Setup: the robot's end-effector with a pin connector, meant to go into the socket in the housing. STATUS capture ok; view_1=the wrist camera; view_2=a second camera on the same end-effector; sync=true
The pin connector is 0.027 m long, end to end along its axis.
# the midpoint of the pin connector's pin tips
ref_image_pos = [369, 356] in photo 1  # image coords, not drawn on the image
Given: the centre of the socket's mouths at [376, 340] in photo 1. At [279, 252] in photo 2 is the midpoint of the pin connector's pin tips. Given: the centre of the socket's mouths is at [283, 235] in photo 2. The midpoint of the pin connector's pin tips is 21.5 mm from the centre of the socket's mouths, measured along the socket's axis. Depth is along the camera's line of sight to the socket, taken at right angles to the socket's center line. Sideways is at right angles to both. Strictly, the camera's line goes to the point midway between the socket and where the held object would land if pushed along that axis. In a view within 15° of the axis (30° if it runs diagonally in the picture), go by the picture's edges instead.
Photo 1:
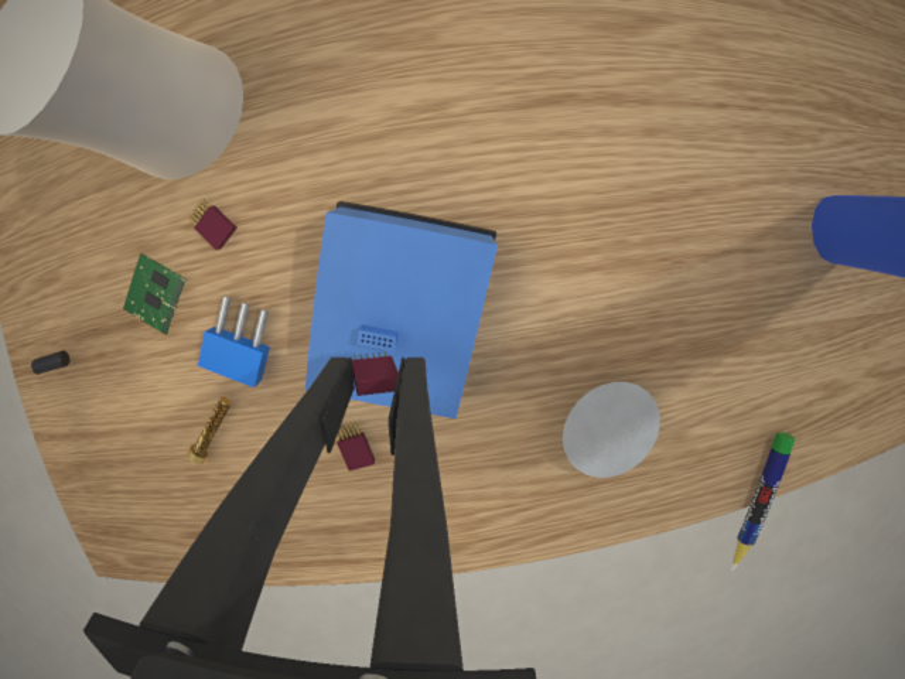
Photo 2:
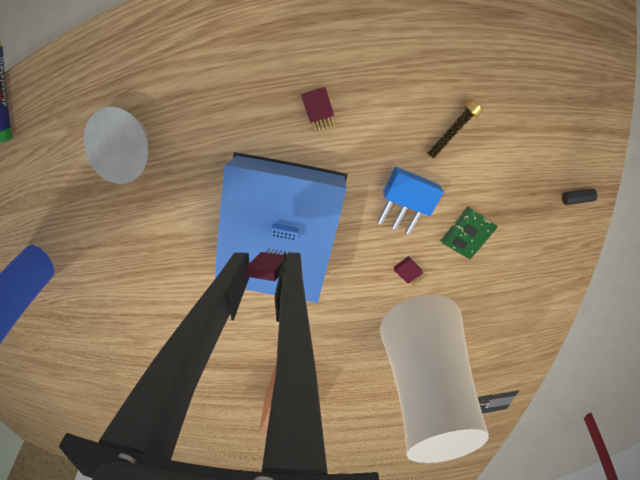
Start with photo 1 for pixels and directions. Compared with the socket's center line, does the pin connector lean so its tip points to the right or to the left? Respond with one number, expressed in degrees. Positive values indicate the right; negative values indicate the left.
-15

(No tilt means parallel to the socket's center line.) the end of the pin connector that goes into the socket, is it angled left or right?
left

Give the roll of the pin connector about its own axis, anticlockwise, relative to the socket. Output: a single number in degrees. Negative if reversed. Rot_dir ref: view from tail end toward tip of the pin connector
12

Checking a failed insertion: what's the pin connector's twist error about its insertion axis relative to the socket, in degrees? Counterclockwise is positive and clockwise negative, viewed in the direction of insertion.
12°

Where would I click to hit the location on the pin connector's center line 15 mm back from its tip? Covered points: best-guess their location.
[374, 372]

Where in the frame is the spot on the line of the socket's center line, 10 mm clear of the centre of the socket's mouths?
[373, 348]

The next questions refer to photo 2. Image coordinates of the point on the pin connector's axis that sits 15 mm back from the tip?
[269, 263]

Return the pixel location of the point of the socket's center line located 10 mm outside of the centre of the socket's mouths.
[282, 242]

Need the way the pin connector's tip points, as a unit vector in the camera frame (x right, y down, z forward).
[0.27, -0.38, 0.88]

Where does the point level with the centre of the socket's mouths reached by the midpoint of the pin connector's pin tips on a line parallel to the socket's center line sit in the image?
[283, 236]

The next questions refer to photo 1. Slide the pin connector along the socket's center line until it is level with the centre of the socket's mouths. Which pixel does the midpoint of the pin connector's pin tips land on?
[377, 338]

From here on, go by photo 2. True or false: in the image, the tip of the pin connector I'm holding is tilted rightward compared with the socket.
True

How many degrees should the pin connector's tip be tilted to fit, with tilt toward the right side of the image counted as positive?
-15°
